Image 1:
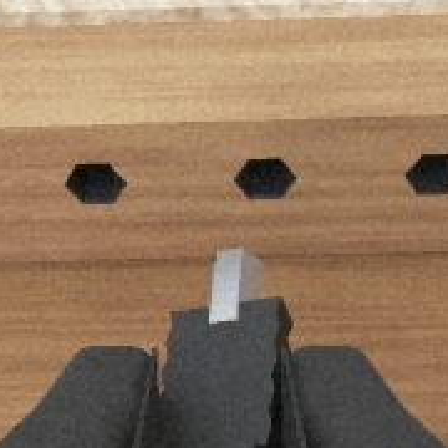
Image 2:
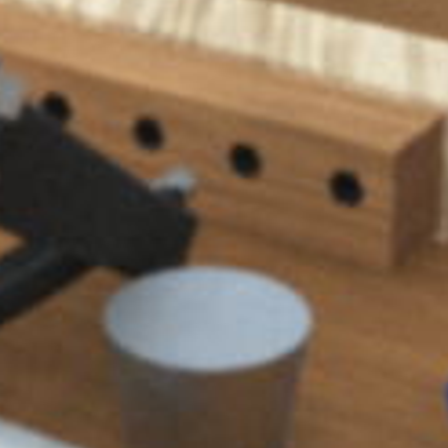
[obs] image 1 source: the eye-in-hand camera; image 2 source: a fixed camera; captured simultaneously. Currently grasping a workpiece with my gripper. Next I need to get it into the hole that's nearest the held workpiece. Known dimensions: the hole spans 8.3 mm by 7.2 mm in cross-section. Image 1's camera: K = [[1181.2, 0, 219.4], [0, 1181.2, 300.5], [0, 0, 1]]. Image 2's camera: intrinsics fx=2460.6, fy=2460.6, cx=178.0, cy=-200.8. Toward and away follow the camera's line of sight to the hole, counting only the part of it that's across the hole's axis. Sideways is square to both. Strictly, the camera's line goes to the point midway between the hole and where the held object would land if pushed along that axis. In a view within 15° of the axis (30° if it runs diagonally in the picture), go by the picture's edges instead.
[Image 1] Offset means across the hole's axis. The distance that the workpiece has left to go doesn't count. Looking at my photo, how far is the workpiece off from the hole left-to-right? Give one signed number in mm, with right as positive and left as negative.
-4.2 mm
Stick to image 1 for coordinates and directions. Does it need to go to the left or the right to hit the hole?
right
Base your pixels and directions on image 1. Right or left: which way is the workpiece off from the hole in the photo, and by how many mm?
Left, 4.2 mm
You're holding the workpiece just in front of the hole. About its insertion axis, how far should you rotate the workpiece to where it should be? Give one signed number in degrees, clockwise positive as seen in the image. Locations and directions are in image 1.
+16.1°
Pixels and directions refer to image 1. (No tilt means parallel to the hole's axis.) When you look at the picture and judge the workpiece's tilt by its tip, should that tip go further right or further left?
The tip should go further left.
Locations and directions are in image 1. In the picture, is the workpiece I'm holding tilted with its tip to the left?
No
